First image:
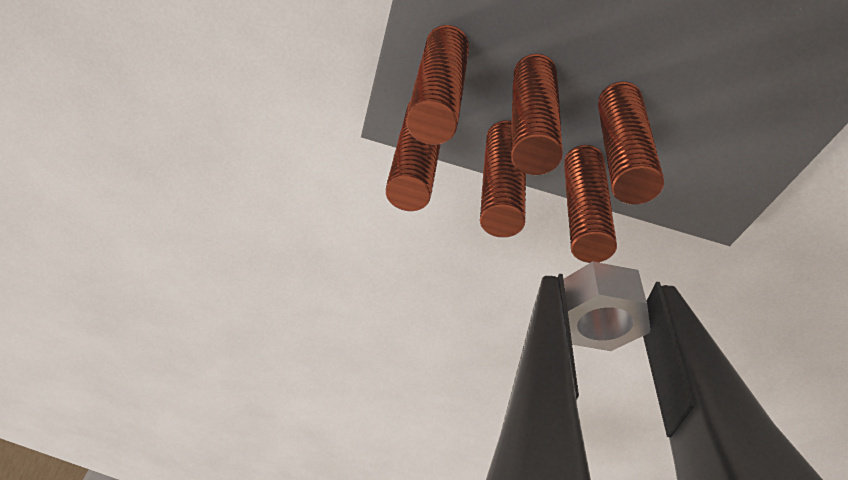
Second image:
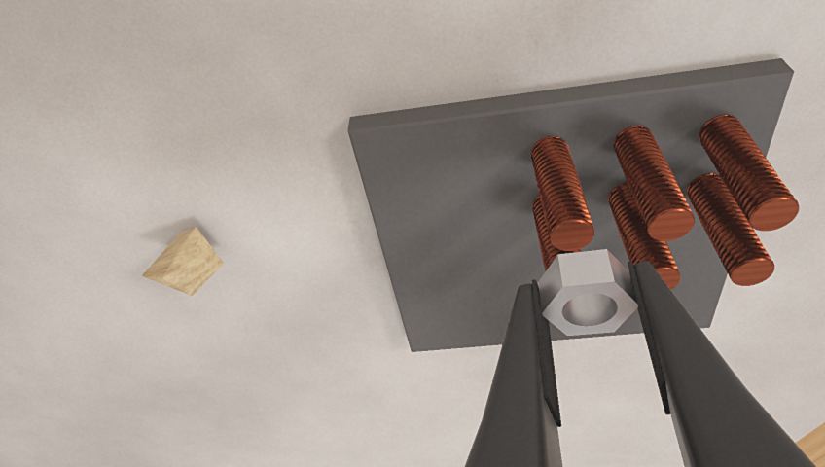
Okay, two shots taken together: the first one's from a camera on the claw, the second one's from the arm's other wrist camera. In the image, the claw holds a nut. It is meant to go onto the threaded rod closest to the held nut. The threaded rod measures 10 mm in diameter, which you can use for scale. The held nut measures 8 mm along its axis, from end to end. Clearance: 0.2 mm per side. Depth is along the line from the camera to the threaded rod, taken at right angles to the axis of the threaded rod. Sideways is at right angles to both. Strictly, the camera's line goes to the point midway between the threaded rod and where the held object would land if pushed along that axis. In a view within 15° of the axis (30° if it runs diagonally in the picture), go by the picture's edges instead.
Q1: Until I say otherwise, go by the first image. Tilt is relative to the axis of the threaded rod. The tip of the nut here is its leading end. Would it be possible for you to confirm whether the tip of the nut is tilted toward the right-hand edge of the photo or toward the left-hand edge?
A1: It is tilted toward the left-hand edge.
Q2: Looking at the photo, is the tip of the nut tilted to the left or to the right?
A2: To the left.
